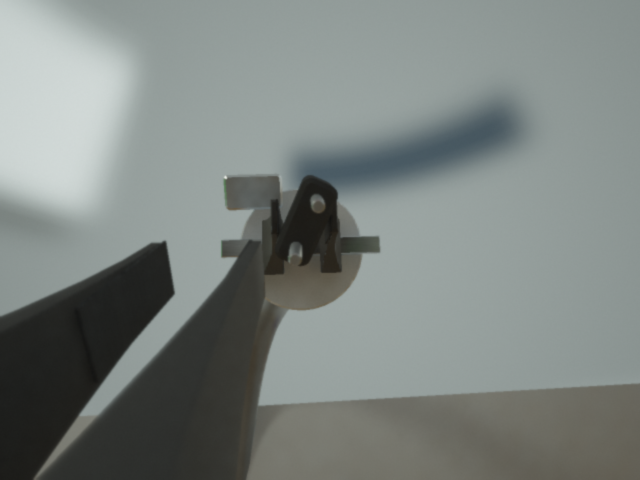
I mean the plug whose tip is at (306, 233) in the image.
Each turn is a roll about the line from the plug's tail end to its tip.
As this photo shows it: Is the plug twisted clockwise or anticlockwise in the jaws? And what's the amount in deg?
clockwise, 24.4°
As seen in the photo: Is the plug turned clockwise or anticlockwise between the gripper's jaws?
clockwise
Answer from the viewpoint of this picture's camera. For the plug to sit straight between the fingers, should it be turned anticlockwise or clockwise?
anticlockwise
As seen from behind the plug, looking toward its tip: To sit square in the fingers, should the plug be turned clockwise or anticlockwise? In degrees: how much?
clockwise, 24.4°
